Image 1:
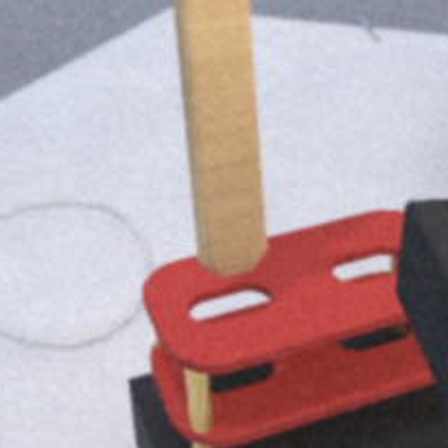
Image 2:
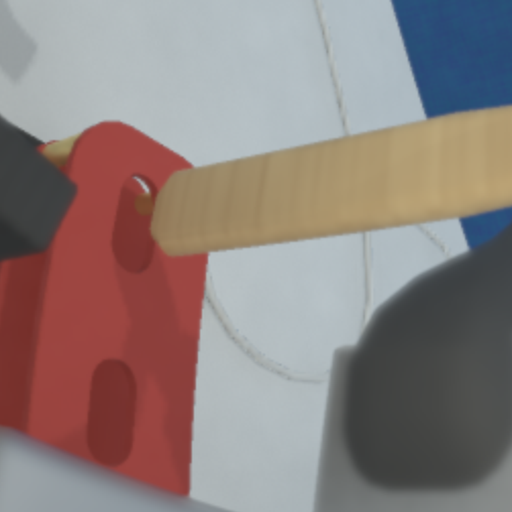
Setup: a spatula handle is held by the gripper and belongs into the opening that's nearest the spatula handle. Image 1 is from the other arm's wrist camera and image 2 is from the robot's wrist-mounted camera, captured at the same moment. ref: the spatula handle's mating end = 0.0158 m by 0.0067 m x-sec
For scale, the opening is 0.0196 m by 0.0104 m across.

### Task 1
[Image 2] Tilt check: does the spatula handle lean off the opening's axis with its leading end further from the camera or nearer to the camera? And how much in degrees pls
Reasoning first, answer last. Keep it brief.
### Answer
Leading end at x=161, y=215
50 mm back along its center line: x=400, y=174
If it were straight, that would be at x=390, y=164
The difference has a component of 8.2 px further from the camera
At about 3.48 px/mm, that's 8.2 / 3.48 = 2.4 mm
Its tail end leans asin(2.4 / 50) = 3° that way, so its leading end points nearer to the camera
So: Nearer, 3 deg

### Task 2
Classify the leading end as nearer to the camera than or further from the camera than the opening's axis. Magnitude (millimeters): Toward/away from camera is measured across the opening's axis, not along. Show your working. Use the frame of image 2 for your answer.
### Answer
Image 2: leading end at x=161, y=215, opening at x=136, y=222
Image 1: leading end at x=233, y=269, opening at x=230, y=302
Let g be the gap along the axis, d the offset away from image 2's camera, and s the offset downward in image 2
s ≈ -0.3 mm
In image 2 it looks 4.7 mm out along the axis: 0.64 g + 0.77 d = 4.7
In image 1 it looks 1.4 mm across the axis (right is positive): -0.76 d + 0.65 s = 1.4
Solving: g = 9.9 mm, d = -2.1 mm
So: Nearer, 2.1 mm

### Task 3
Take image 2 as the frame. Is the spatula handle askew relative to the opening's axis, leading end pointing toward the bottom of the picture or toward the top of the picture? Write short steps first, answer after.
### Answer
Leading end at x=161, y=215
50 mm back along its center line: x=400, y=174
If it were straight, that would be at x=390, y=164
The difference has a component of 12.1 px toward the bottom of the picture
At about 6.95 px/mm, that's 12.1 / 6.95 = 1.7 mm
Its tail end leans asin(1.7 / 50) = 2° that way, so its leading end points toward the top of the picture
So: Up
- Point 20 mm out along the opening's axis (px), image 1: x=224, y=225
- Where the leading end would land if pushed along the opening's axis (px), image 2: x=128, y=222
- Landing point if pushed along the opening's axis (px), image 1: x=236, y=306
